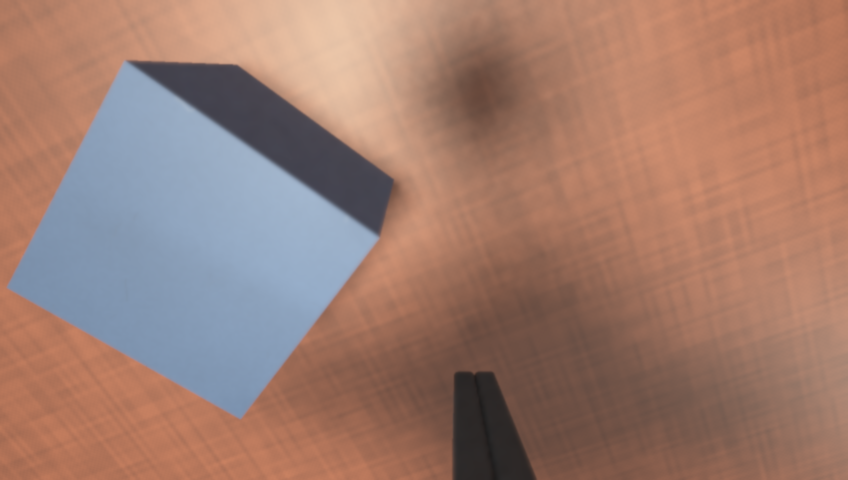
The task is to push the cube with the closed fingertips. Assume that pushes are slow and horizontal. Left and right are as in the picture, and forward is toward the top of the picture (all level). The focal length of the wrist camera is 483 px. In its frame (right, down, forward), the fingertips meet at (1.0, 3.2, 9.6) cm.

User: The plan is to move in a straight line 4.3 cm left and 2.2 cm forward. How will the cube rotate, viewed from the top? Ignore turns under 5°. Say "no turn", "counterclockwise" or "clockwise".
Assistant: clockwise
